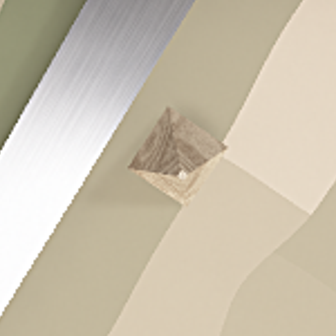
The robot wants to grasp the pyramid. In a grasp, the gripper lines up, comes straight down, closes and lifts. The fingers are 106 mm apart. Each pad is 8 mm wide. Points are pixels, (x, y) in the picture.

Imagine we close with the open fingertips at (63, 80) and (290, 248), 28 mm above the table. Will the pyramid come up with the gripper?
Yes
